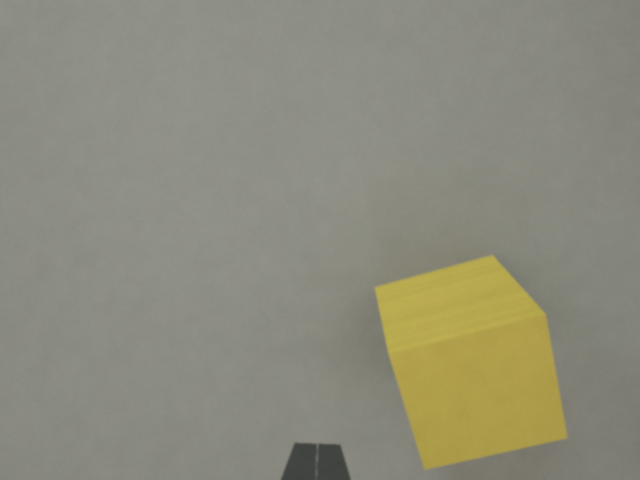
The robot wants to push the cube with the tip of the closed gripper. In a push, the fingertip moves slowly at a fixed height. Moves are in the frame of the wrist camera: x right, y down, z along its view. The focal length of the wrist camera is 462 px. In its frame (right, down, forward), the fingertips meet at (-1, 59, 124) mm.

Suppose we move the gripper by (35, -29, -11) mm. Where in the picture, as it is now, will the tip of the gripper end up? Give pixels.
(458, 363)

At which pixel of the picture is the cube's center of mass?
(460, 354)

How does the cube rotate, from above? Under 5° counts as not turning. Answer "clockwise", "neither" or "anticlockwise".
clockwise

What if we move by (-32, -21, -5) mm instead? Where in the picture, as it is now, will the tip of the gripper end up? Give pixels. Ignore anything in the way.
(191, 388)

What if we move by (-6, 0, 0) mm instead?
(294, 460)

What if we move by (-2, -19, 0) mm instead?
(308, 388)
